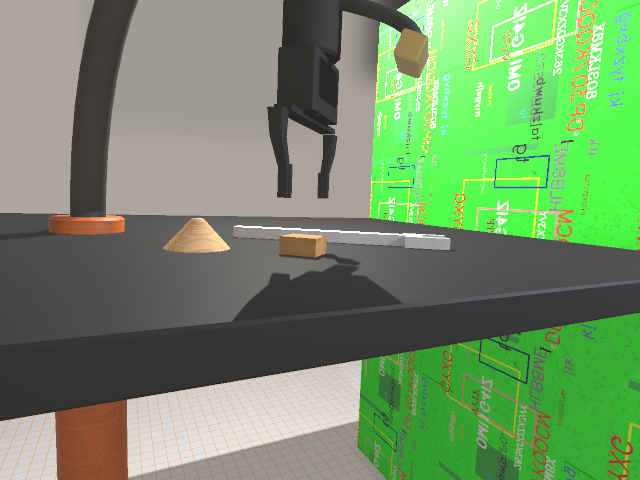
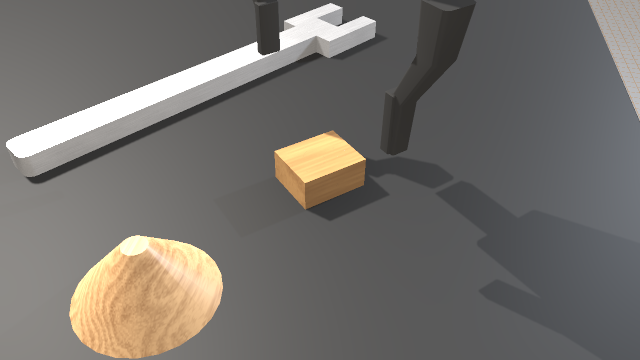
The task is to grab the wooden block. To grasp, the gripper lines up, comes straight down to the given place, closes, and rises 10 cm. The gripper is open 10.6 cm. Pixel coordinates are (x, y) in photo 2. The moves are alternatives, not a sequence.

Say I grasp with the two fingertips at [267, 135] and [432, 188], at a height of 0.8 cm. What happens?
A finger catches its edge, and pushes it aside.

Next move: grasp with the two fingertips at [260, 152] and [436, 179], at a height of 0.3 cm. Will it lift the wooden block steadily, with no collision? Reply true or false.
false

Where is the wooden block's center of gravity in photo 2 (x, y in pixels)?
[319, 168]

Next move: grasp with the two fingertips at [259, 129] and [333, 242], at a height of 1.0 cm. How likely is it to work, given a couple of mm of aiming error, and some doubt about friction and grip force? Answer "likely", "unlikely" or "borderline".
borderline

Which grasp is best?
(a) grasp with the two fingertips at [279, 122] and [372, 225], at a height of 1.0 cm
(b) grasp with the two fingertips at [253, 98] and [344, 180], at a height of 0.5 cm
(a)

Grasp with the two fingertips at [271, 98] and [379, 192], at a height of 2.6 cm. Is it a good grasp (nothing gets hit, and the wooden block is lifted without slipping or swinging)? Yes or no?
No
